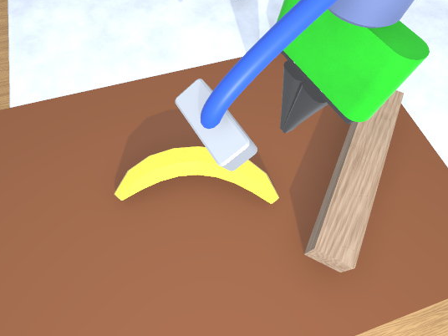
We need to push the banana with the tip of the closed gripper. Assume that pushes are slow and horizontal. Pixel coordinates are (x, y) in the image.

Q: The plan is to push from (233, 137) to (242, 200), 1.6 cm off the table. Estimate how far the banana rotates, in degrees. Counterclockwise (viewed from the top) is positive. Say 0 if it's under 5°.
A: -33
